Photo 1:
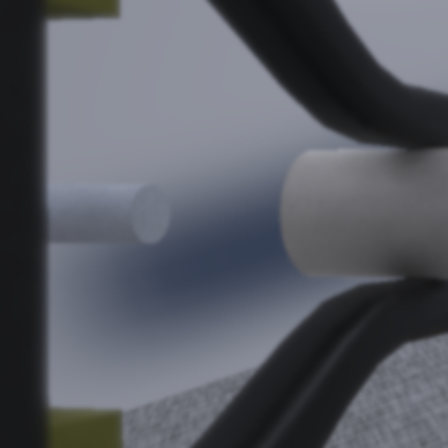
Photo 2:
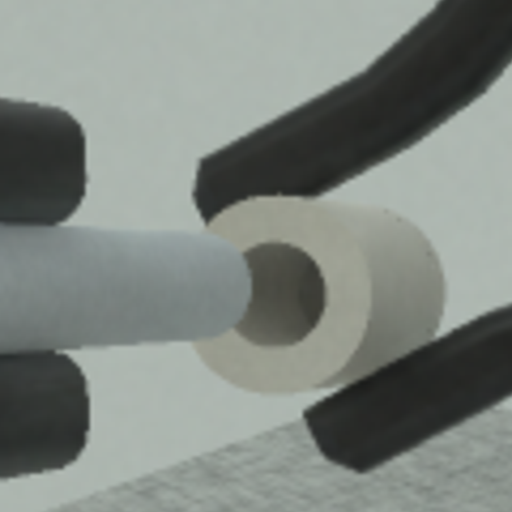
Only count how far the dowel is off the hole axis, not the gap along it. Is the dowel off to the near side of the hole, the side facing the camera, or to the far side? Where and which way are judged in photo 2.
near

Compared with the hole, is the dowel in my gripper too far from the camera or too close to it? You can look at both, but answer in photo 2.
It's too close to the camera.

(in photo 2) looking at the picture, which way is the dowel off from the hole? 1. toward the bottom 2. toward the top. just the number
2

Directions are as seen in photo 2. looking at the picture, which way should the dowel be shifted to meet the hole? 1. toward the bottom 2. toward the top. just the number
1

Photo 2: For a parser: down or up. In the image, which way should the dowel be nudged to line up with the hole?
down
